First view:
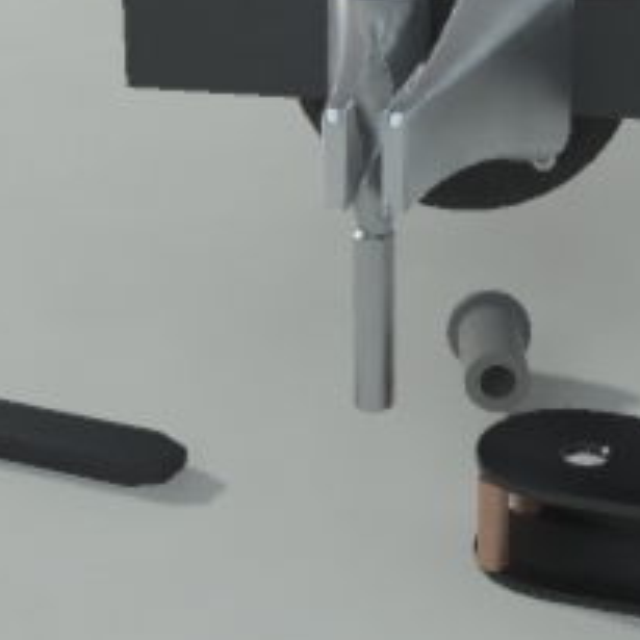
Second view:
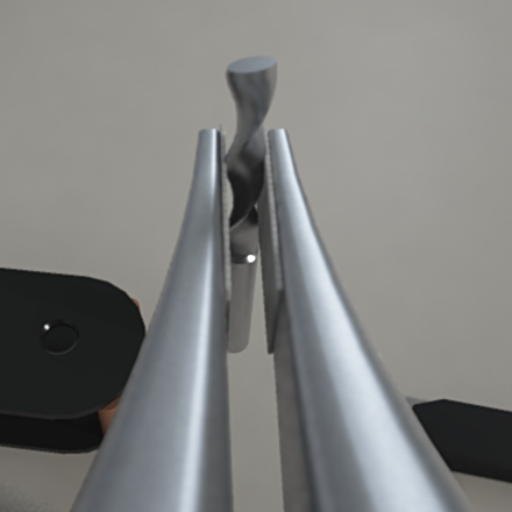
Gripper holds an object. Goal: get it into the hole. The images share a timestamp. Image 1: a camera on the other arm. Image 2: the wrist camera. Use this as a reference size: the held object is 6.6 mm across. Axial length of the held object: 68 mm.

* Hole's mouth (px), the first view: (585, 453)
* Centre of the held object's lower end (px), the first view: (374, 406)
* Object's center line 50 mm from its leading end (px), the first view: (373, 109)
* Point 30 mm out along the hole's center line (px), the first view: (592, 275)
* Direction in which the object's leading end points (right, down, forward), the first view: [0.00, 0.93, 0.36]
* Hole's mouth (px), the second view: (59, 336)
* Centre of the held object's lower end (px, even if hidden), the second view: (232, 339)
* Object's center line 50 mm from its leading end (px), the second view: (244, 162)
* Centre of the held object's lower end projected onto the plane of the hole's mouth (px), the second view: (231, 348)
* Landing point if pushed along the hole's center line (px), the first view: (374, 425)
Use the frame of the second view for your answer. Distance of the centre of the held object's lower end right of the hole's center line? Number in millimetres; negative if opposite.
+33.9
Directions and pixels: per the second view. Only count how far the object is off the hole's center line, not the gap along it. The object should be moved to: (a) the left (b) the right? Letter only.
a
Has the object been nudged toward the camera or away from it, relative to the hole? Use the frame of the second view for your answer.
Toward it
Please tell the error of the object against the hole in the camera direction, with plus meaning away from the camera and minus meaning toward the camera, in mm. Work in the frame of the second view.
-7.9 mm
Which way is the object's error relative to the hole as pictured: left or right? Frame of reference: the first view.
Left
